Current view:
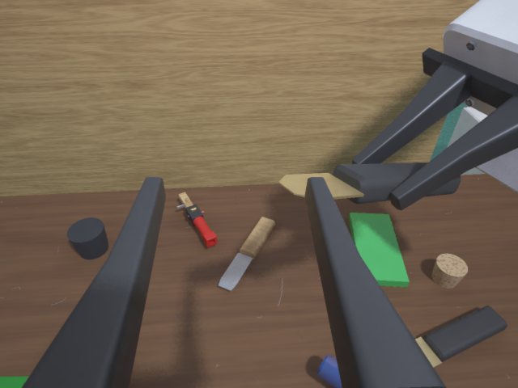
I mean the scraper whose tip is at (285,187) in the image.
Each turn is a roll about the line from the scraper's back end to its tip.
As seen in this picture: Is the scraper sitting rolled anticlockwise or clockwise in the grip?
Anticlockwise

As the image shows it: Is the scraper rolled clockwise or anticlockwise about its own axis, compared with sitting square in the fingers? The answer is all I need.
Anticlockwise

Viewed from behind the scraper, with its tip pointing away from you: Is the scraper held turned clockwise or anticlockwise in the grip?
Clockwise

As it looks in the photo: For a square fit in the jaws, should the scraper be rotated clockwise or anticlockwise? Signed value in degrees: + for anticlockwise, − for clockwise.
-11
